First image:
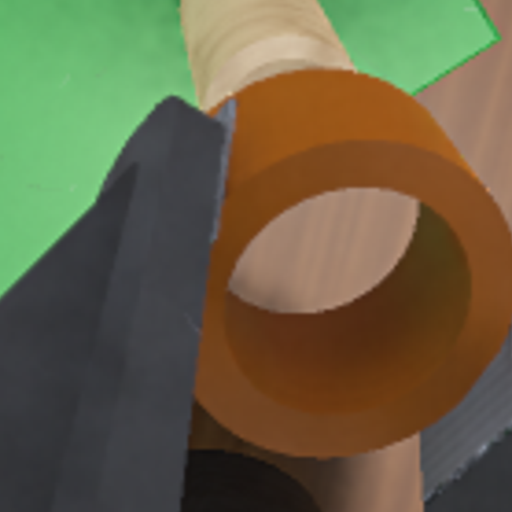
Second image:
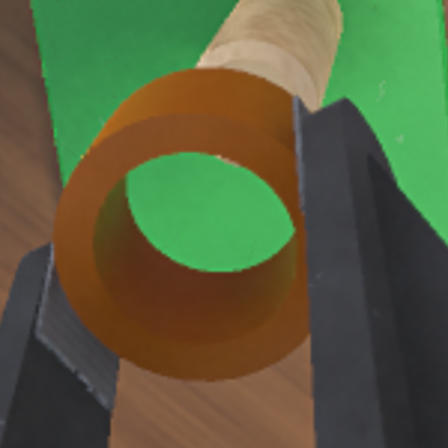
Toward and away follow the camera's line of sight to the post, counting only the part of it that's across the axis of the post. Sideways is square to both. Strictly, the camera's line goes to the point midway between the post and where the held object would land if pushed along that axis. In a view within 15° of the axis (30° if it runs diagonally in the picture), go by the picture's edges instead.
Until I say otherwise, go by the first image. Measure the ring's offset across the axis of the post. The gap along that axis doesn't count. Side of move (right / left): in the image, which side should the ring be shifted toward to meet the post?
Right

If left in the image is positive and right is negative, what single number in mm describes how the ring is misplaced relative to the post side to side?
+1.2 mm

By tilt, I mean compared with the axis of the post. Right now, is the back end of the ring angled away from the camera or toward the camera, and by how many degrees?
Away from the camera, 3 degrees

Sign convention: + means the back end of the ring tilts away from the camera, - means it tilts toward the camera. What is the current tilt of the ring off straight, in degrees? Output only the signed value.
+3
